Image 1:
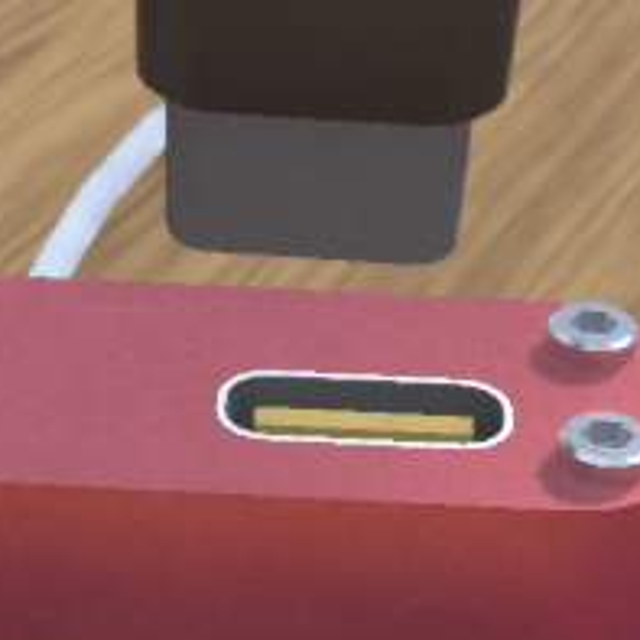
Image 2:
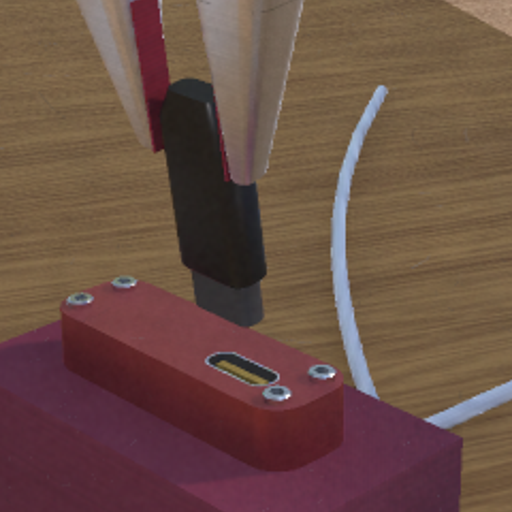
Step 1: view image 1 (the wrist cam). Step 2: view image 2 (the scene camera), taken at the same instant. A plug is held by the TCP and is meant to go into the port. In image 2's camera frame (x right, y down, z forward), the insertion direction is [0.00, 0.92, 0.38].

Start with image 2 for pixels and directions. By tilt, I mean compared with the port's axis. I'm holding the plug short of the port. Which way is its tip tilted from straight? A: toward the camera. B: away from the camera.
B
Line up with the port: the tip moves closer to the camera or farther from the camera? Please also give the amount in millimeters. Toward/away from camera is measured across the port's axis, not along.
closer, 2.9 mm
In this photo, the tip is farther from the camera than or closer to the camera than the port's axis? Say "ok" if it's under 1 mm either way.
farther
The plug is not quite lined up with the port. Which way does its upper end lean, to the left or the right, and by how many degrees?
To the left, 6°
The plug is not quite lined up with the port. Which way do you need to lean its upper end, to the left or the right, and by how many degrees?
To the right, 6°
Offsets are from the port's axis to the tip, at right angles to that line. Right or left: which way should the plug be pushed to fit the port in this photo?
It should be pushed to the right.
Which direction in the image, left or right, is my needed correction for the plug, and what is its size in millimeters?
Right, 2.4 mm
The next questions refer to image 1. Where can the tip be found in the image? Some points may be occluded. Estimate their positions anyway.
(311, 226)
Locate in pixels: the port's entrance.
(364, 409)
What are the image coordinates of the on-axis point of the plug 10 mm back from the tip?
(322, 74)
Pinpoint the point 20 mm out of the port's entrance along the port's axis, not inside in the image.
(385, 100)
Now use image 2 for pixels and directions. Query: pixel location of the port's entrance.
(242, 368)
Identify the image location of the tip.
(229, 310)
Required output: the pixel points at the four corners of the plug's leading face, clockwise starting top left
(191, 304), (213, 290), (269, 316), (247, 330)
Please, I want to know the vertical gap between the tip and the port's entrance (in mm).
12.1 mm
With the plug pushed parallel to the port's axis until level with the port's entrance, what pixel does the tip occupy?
(230, 362)
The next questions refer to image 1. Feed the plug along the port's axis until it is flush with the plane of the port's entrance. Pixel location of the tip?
(304, 404)
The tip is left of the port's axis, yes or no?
yes
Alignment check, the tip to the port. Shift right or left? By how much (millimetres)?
right, 3.7 mm
